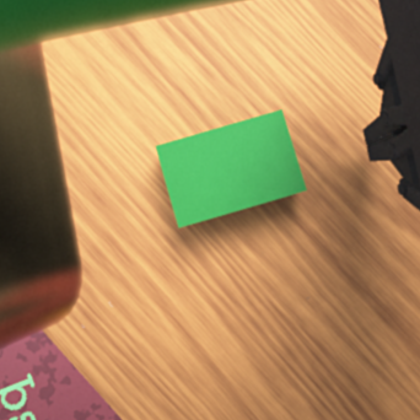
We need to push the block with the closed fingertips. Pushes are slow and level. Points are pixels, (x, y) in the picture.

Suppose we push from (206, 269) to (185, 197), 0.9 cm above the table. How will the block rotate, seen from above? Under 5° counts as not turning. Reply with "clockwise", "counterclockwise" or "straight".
clockwise

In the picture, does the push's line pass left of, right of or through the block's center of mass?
Left of it

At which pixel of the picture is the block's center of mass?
(229, 170)

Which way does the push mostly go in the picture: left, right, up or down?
up
